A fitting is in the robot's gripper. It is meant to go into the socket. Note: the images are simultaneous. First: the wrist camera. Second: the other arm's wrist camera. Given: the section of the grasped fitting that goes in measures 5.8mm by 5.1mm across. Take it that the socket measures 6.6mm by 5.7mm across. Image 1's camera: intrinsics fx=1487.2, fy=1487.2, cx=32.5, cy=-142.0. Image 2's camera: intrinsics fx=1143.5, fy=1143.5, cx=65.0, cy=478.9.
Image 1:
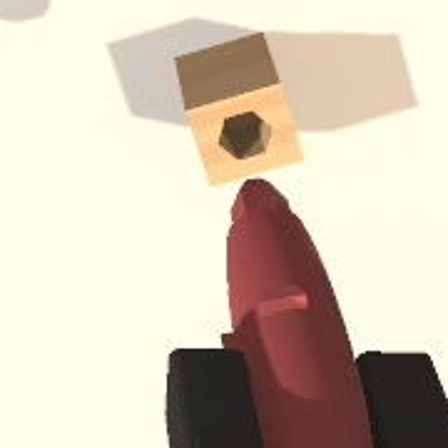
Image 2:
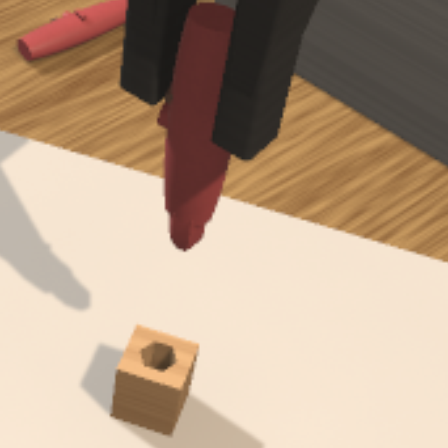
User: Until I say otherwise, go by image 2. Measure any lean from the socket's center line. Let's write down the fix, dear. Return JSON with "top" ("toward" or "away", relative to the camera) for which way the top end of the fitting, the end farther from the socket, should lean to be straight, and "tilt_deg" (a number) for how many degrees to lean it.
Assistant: {"top": "away", "tilt_deg": 2}
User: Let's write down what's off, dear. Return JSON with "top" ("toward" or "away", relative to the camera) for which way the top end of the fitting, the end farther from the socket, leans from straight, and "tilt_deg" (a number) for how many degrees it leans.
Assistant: {"top": "toward", "tilt_deg": 2}
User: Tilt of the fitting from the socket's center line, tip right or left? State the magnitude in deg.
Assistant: right, 1°
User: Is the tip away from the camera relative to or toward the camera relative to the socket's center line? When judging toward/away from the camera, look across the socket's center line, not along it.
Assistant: away
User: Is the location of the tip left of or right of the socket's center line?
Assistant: right
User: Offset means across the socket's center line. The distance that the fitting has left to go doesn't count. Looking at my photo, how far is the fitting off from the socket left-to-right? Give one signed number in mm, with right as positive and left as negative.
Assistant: +0.8 mm
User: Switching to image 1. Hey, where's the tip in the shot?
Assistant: (254, 188)
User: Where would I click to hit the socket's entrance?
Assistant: (245, 135)
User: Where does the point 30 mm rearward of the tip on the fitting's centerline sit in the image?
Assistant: (303, 392)
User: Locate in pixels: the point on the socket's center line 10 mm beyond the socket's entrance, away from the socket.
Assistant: (257, 180)
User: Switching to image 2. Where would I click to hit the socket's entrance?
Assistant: (158, 356)
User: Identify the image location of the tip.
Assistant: (183, 244)
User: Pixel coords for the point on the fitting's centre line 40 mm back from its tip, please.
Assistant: (215, 27)
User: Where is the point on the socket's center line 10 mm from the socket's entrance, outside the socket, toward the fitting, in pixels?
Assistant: (165, 317)
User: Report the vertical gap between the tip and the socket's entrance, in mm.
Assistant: 21.0 mm
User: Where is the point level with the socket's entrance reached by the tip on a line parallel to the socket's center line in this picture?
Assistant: (168, 330)
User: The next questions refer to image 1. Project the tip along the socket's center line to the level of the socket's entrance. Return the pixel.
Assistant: (229, 92)
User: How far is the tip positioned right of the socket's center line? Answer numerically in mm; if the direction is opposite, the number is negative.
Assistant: -0.5
